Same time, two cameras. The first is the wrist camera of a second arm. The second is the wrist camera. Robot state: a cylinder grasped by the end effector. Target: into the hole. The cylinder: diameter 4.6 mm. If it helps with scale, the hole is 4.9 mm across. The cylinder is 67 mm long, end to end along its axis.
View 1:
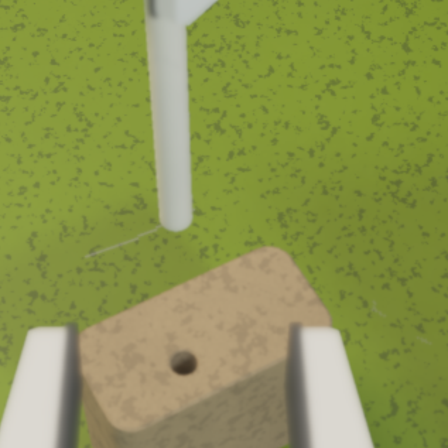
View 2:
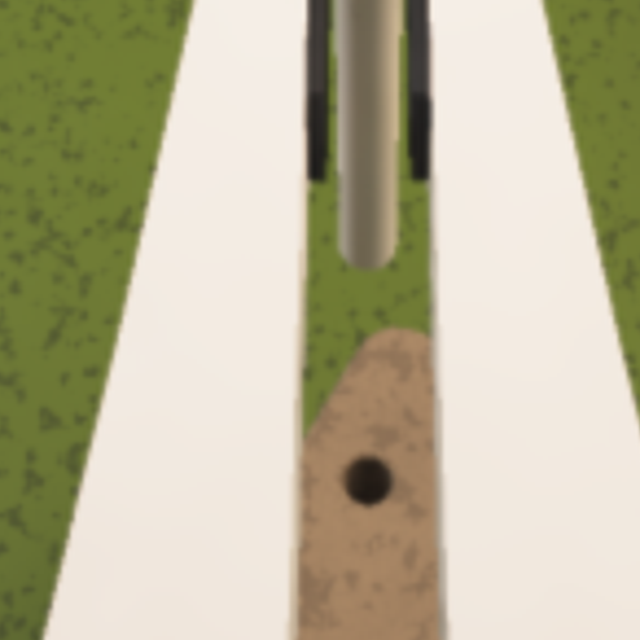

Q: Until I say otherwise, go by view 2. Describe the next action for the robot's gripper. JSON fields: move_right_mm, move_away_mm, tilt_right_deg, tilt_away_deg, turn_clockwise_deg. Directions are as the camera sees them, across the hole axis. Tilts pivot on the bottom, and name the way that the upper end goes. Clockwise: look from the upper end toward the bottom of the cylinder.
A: {"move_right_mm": 0.0, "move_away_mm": 0.0, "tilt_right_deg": 0, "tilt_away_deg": 0, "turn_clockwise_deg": 0}
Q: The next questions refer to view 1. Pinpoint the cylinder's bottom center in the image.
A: [176, 217]
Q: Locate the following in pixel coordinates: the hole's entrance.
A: [183, 362]
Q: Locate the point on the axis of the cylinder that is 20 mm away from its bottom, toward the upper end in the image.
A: [171, 130]
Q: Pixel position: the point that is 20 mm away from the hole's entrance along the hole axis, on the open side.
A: [180, 304]
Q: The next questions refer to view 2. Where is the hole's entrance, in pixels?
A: [367, 479]
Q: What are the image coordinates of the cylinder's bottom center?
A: [367, 244]
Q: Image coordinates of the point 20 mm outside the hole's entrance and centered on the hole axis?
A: [367, 385]
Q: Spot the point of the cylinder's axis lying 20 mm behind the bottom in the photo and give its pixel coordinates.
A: [367, 107]
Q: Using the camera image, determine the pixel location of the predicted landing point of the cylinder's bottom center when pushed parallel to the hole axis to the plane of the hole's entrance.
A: [367, 479]
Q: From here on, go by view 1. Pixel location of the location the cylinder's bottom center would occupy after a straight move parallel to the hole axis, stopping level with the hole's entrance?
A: [183, 362]
